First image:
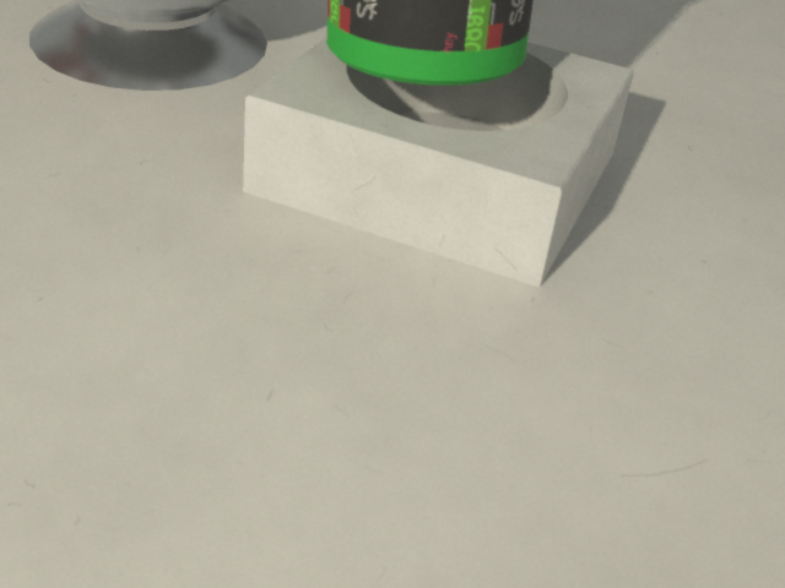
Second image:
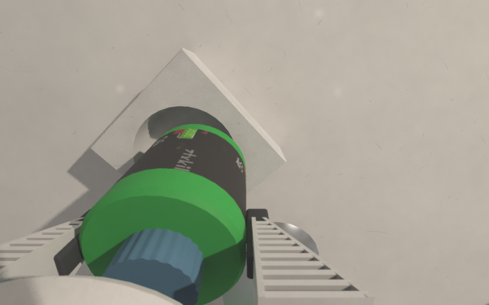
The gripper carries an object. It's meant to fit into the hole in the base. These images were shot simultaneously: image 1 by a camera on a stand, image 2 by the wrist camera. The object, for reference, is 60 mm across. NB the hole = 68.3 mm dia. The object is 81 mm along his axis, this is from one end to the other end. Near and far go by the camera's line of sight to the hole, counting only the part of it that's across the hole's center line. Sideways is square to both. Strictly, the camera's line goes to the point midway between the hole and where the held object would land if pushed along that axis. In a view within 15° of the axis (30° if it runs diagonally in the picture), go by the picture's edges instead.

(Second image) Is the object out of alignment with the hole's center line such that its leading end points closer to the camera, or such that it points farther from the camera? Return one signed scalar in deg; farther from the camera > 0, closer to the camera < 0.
-5

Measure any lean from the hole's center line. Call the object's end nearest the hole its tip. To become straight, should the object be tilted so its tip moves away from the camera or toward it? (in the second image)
It should be tilted so its tip moves away from the camera.

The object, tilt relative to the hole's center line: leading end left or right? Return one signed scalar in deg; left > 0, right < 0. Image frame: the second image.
+3
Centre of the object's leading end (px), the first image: (425, 52)
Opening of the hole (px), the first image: (457, 77)
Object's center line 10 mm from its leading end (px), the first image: (428, 19)
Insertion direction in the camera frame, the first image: [-0.10, 0.80, 0.59]
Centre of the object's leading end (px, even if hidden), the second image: (198, 168)
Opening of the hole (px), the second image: (185, 158)
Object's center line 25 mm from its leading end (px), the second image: (190, 190)
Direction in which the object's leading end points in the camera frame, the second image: [0.00, -0.41, 0.91]
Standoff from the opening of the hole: 7.4 mm
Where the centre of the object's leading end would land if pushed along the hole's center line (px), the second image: (200, 164)
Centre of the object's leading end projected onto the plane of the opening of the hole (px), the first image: (422, 74)

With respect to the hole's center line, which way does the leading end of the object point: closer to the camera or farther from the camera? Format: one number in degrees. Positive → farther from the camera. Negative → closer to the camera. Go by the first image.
-5

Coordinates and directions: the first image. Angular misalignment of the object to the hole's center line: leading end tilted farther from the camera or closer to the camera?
Closer

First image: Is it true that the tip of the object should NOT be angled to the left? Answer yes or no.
no

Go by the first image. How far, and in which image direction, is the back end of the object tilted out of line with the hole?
3° to the left
